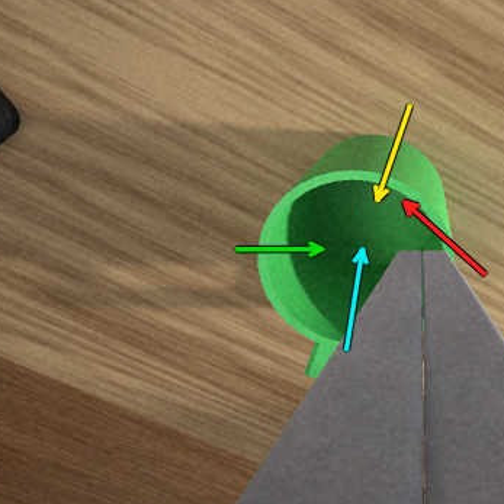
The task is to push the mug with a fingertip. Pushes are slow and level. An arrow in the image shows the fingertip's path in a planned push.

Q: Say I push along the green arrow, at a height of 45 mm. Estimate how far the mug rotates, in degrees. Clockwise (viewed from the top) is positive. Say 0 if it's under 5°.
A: 0
